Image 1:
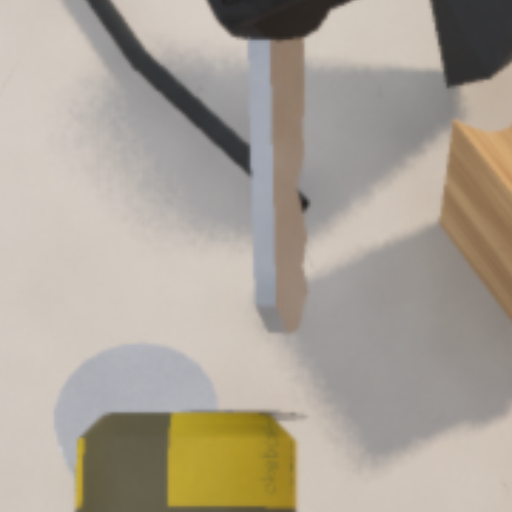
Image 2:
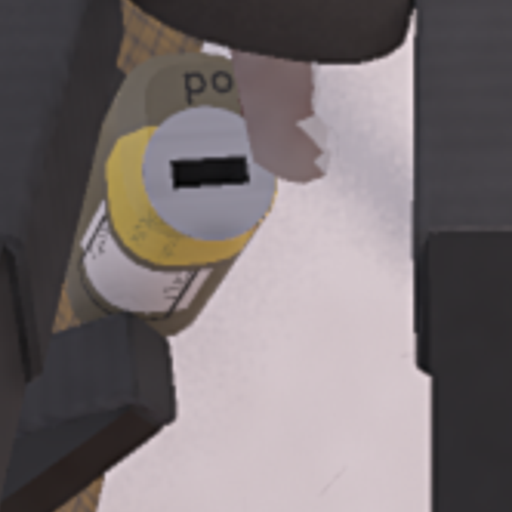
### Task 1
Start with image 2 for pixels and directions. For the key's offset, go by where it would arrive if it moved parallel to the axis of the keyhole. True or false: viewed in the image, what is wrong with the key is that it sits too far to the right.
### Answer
True
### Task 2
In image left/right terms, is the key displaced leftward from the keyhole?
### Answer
No
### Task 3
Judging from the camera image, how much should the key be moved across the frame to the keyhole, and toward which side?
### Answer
6 mm toward the left
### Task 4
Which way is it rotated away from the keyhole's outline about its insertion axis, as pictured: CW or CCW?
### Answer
CW
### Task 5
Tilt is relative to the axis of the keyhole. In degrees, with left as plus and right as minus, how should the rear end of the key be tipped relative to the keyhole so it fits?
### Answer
-21°
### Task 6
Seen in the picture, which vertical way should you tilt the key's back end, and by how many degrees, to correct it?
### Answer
Up, 4°
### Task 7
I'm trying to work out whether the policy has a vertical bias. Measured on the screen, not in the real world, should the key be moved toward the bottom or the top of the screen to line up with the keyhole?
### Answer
Top
